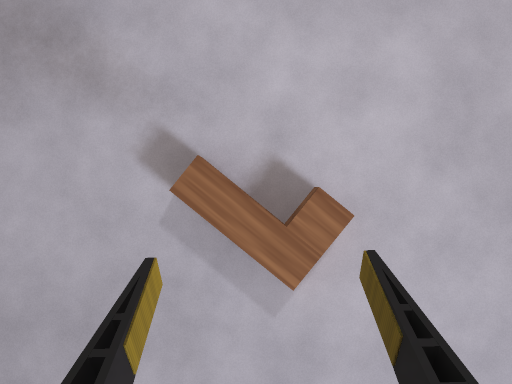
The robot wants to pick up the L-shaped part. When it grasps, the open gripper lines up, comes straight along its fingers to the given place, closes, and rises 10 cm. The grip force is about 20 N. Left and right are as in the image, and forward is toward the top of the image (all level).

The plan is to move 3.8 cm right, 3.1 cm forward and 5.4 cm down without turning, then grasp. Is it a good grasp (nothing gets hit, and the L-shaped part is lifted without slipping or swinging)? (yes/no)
no

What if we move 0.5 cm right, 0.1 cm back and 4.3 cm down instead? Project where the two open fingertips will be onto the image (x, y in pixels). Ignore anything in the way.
(193, 252) and (346, 247)

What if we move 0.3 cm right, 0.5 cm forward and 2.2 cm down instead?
(179, 247) and (352, 242)

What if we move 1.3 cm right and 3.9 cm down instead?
(207, 252) and (363, 247)

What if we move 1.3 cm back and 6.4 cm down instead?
(191, 267) and (327, 262)

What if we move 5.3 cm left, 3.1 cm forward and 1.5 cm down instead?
(46, 189) and (226, 183)

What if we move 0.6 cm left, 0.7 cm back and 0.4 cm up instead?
(139, 292) and (347, 285)

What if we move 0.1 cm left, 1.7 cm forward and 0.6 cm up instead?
(152, 227) and (363, 220)
